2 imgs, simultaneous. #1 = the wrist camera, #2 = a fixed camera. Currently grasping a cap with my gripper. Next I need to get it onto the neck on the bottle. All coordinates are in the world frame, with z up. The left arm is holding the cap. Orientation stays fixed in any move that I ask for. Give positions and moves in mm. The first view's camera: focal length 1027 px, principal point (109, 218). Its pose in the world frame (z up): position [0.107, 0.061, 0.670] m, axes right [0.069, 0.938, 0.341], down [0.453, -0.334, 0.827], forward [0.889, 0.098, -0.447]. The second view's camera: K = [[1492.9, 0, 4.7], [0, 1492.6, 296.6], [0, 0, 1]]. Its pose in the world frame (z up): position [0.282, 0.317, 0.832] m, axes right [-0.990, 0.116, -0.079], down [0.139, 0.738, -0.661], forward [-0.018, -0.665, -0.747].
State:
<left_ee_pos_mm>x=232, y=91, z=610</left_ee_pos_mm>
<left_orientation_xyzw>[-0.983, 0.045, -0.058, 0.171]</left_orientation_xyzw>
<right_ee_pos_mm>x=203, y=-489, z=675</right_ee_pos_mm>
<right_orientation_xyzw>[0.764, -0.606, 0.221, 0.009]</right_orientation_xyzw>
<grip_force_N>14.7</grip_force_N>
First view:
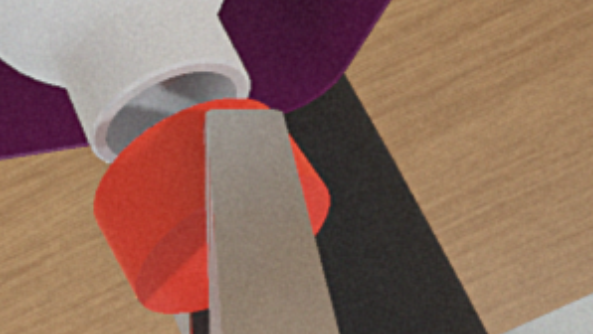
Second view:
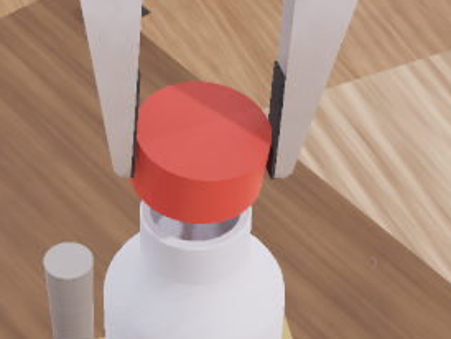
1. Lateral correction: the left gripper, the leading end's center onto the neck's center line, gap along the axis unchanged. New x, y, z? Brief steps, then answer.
Now at x=232, y=91, z=610
Move by x=0, y=1, z=0
x: 232 + 0 = 232
y: 91 + 1 = 92
z: 610 + 0 = 610
Final answer: x=232, y=92, z=610
